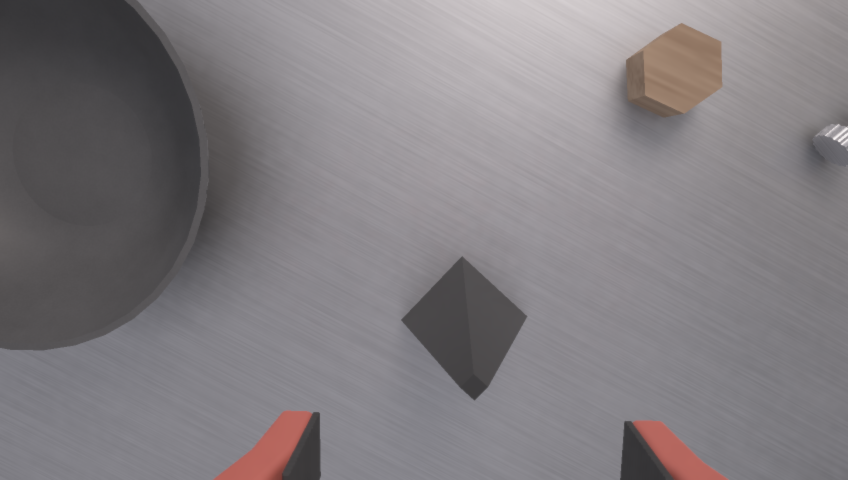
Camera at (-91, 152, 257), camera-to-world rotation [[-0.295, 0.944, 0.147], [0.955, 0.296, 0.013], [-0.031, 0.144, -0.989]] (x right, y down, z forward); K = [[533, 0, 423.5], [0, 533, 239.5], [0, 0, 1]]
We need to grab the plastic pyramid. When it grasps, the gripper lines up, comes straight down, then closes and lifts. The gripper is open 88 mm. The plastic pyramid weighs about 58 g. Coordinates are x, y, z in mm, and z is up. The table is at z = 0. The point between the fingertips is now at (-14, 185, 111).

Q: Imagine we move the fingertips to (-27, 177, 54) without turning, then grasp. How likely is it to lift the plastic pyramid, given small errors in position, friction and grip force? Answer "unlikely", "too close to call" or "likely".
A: too close to call
